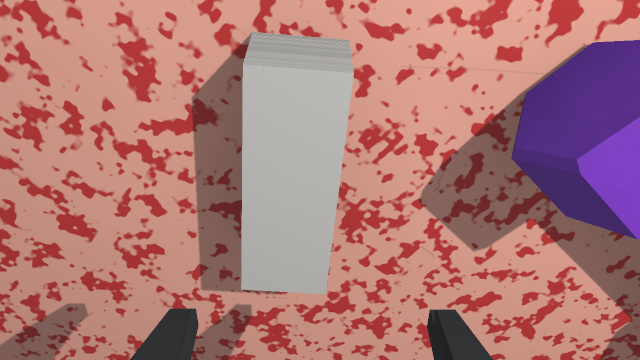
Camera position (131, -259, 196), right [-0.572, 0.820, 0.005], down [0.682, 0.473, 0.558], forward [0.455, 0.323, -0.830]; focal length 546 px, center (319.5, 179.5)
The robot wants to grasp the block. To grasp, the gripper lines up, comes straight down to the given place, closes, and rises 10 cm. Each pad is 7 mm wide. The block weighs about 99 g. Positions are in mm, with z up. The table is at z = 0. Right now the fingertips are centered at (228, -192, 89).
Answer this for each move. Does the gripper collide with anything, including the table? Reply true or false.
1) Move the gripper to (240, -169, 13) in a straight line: true
